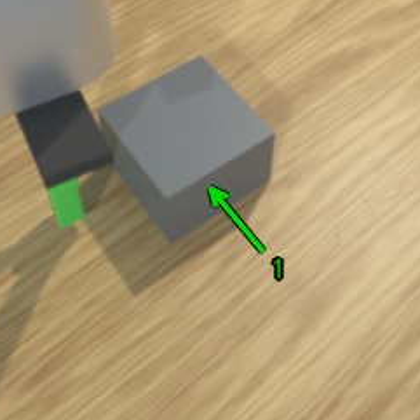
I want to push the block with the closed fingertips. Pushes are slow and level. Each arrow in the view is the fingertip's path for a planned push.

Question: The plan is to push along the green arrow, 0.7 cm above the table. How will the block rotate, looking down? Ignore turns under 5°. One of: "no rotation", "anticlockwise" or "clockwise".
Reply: no rotation
